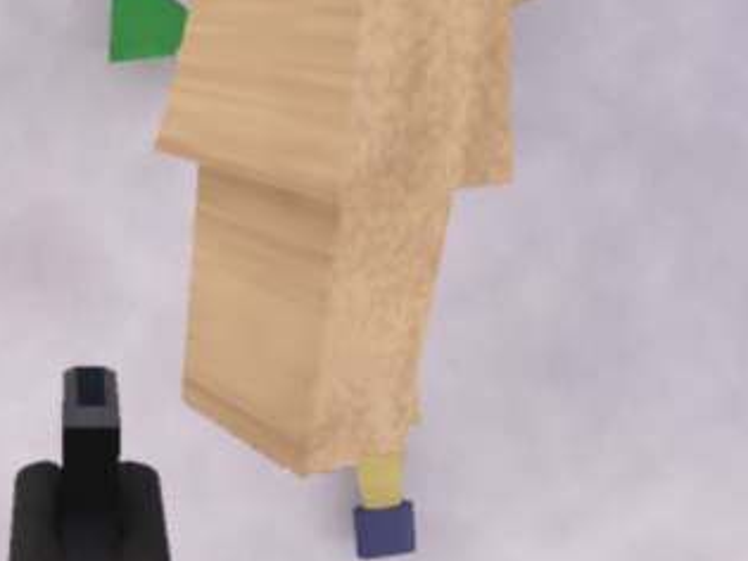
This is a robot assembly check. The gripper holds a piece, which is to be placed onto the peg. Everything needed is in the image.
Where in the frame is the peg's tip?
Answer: (90, 385)
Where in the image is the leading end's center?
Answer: (286, 425)
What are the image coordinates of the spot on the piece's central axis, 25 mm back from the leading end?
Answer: (331, 83)
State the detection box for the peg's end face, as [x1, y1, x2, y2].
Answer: [76, 365, 106, 406]
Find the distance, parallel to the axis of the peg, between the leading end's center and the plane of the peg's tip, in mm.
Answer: 1 mm
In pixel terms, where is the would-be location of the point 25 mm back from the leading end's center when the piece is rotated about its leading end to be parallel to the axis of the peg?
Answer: (334, 87)
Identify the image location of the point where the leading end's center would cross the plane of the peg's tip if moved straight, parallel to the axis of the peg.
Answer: (284, 434)
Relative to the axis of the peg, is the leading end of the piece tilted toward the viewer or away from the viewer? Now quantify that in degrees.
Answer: Toward, 4 deg
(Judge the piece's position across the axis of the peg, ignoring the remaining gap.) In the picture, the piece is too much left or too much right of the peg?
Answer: Too much right
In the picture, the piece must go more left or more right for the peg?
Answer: More left
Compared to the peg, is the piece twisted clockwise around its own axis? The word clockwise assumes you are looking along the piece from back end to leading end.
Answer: No
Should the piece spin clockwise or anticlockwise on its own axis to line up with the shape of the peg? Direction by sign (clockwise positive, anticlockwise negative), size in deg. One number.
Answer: 27
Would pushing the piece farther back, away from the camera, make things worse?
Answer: No
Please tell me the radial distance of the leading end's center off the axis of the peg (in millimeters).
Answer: 17 mm
